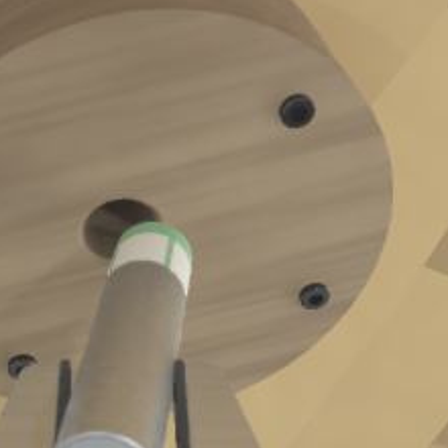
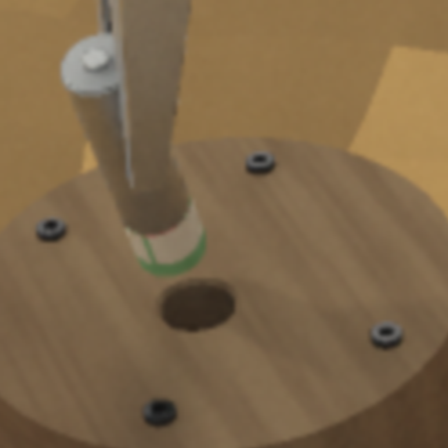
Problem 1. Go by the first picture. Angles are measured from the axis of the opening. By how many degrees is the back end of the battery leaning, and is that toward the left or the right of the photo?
13.4°, toward the left.
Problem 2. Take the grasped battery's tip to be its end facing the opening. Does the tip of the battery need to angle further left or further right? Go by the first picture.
Further left
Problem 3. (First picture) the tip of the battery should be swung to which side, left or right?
left
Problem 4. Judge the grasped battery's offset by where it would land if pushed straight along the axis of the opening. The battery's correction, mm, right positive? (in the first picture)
-3.8 mm
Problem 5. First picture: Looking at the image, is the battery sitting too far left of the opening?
No
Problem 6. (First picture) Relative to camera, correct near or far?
Far
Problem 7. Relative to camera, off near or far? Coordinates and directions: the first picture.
Near
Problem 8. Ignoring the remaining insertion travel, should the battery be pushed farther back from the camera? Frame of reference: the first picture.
Yes.
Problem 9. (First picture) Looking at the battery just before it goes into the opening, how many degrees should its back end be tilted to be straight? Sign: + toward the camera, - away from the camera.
-12.7°
